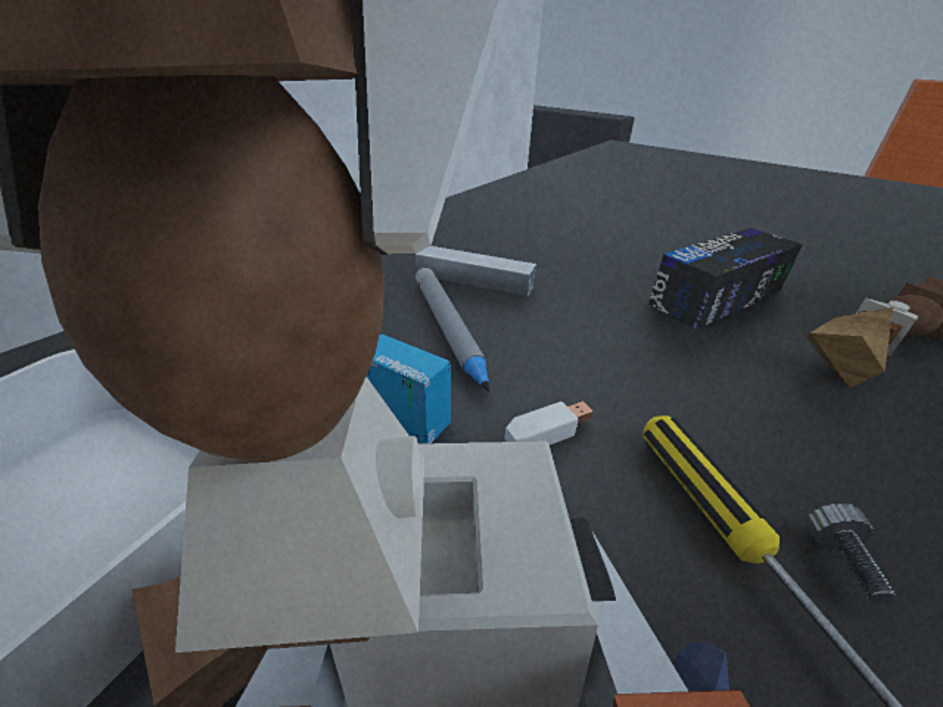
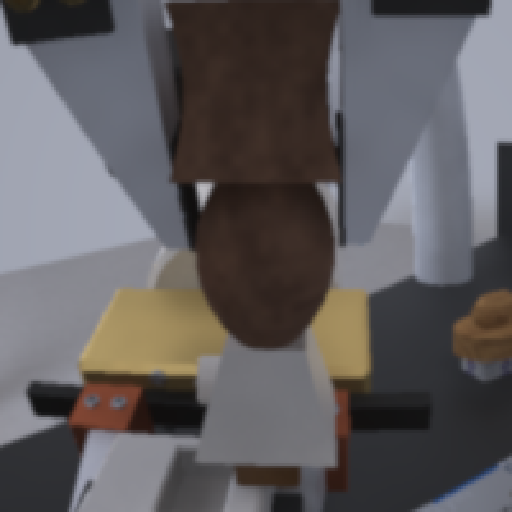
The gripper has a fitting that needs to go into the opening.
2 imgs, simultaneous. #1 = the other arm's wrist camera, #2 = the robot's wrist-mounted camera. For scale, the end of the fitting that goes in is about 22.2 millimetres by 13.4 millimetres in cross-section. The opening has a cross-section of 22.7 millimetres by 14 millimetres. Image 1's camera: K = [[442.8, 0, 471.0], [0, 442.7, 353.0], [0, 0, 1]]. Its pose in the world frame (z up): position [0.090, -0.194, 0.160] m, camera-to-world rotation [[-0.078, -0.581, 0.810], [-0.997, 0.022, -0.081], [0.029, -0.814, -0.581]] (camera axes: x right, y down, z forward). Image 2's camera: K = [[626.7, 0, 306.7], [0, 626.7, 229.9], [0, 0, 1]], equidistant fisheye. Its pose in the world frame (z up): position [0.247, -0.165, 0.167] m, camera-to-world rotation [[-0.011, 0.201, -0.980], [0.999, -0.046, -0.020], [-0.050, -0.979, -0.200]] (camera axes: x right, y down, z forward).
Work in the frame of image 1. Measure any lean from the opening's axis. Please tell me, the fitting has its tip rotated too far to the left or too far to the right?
Too far to the right.
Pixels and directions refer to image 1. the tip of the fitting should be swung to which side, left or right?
left
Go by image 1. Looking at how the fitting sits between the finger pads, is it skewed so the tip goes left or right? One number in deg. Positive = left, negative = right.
-2
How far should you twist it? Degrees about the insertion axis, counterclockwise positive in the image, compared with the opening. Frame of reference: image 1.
-2
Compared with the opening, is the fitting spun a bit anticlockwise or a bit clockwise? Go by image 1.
anticlockwise
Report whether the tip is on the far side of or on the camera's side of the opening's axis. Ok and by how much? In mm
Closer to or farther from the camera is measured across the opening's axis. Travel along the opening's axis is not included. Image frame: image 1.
4 mm to the camera's side
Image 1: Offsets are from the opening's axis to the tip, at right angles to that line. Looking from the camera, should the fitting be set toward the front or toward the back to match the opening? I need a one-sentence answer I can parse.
It should be set toward the back.
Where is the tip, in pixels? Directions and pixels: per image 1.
(336, 572)
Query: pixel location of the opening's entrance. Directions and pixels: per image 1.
(435, 528)
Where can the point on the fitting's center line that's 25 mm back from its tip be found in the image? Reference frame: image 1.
(299, 452)
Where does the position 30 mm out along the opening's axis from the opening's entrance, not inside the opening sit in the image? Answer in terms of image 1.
(426, 383)
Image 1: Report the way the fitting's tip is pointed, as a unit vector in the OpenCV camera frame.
[0.03, 0.86, 0.51]
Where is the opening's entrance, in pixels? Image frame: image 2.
(198, 479)
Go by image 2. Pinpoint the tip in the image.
(271, 457)
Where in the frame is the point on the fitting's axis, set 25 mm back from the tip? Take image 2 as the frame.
(268, 359)
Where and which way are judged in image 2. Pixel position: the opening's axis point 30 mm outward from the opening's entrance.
(181, 359)
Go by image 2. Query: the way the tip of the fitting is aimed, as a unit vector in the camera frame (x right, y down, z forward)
[0.00, 0.96, 0.28]
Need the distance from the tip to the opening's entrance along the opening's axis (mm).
1
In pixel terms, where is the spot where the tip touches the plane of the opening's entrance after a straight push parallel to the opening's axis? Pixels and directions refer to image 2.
(271, 458)
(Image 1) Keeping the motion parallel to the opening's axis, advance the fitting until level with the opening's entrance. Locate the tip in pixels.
(337, 574)
